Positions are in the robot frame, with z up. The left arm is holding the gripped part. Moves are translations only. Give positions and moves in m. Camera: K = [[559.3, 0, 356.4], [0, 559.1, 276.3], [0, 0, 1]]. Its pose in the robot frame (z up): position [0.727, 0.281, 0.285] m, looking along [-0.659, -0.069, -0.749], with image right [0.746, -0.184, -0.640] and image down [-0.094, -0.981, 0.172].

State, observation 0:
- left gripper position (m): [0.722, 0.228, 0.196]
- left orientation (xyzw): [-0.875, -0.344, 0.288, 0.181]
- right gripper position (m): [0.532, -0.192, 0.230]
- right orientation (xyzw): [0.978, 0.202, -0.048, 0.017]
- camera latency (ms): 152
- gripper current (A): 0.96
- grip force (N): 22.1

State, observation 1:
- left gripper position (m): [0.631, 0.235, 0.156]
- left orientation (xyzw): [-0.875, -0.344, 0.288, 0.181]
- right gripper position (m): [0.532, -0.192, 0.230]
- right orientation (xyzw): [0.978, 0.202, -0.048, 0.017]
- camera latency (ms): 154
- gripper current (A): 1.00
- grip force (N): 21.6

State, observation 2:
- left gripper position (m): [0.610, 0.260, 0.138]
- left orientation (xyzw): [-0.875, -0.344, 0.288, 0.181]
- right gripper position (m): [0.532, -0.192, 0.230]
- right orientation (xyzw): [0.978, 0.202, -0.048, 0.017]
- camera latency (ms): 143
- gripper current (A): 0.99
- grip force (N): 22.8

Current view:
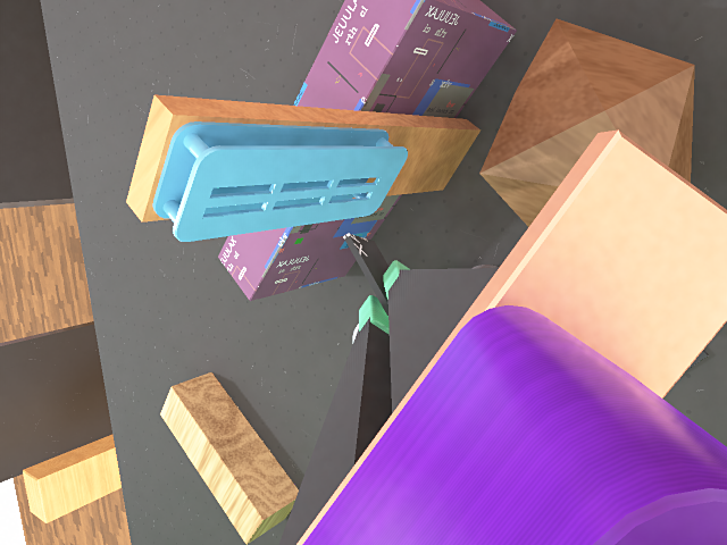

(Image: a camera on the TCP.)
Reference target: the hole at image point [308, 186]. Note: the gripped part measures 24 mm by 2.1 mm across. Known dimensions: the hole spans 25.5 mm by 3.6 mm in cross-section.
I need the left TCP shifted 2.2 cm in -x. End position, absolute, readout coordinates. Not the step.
[0.588, 0.260, 0.138]
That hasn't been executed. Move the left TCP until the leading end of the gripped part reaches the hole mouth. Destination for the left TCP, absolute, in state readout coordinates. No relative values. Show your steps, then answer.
Now at [0.610, 0.260, 0.138]
Move by [-0.023, 0.022, -0.003]
x: 0.610 - 0.023 = 0.587
y: 0.260 + 0.022 = 0.282
z: 0.138 - 0.003 = 0.135
Final answer: [0.587, 0.282, 0.135]
